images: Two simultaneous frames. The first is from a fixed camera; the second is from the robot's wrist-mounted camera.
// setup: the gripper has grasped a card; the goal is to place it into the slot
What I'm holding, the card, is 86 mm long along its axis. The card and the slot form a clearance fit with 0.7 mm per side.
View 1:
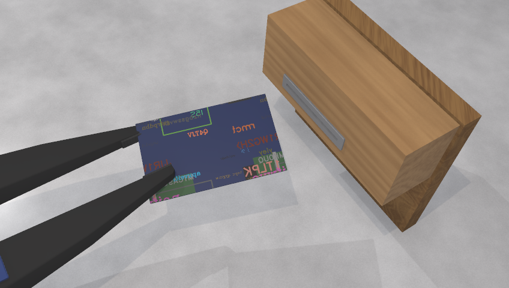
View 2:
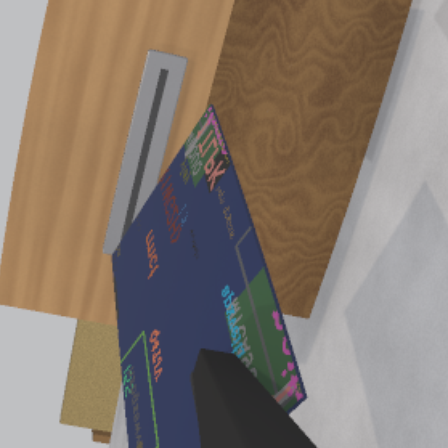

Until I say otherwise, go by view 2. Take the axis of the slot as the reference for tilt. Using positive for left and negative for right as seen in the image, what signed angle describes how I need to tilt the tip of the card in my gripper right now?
-3°
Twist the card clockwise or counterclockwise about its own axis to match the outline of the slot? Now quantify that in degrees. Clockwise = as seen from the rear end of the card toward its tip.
Counterclockwise, 14 degrees
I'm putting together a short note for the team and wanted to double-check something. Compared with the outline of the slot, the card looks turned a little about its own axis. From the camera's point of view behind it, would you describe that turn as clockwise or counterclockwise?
Clockwise
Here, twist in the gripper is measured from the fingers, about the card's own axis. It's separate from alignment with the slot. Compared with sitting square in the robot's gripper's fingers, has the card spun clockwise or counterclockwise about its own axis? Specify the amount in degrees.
Clockwise, 12 degrees
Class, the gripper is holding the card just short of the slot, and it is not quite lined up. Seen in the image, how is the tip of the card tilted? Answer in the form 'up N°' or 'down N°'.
up 21°
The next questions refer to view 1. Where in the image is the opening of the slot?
(310, 111)
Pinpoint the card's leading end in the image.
(275, 130)
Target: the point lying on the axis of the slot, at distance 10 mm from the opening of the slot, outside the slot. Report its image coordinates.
(298, 117)
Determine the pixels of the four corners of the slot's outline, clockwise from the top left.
(286, 83), (337, 139), (336, 141), (286, 85)
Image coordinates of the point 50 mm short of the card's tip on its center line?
(199, 149)
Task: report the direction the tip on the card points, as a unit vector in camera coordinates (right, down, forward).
[0.97, -0.23, 0.08]
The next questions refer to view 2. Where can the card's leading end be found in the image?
(158, 185)
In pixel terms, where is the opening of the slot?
(143, 158)
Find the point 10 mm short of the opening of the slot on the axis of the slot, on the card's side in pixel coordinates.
(144, 166)
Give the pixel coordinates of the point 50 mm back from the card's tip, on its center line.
(183, 329)
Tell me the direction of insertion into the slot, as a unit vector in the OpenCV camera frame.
[-0.08, -0.44, 0.89]
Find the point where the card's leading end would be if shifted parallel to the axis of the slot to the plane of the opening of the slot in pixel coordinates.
(153, 160)
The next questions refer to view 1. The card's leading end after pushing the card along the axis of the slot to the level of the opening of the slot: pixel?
(310, 114)
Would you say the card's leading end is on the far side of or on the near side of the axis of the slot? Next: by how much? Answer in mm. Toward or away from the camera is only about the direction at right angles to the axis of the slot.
Far side, 3 mm
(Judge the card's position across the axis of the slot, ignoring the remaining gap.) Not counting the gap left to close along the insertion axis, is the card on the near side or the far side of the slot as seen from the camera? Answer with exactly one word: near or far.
far
